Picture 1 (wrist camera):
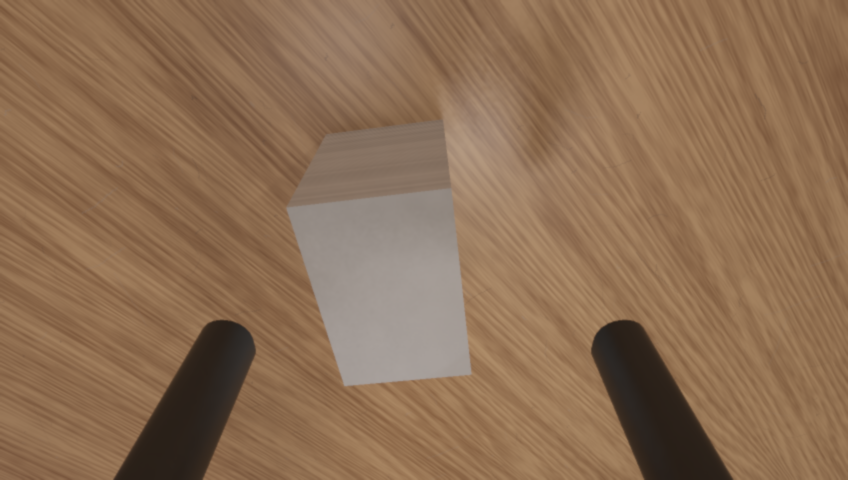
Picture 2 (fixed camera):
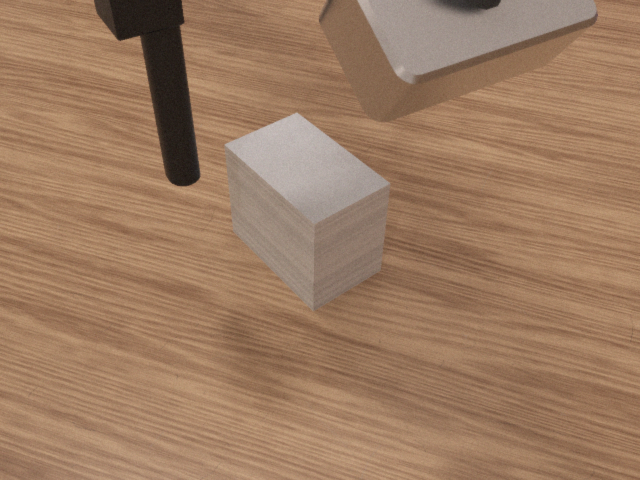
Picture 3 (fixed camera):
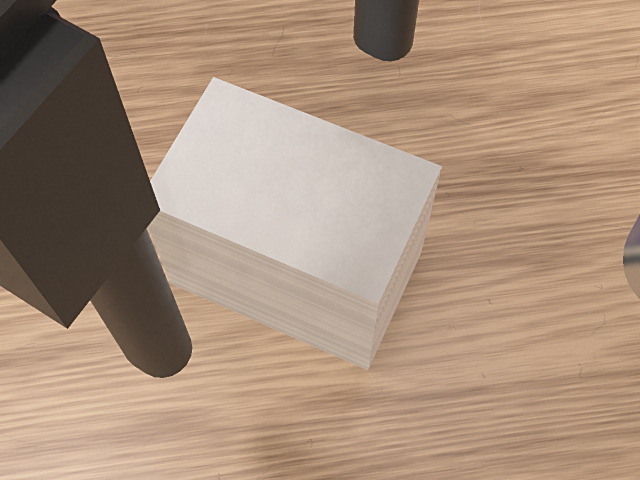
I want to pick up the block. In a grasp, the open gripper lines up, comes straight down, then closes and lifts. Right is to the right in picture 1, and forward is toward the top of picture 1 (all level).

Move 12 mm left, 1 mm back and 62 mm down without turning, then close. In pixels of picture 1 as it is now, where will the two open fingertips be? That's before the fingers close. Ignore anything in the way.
[277, 223] and [507, 223]

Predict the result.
It's held firmly, and lifts cleanly.
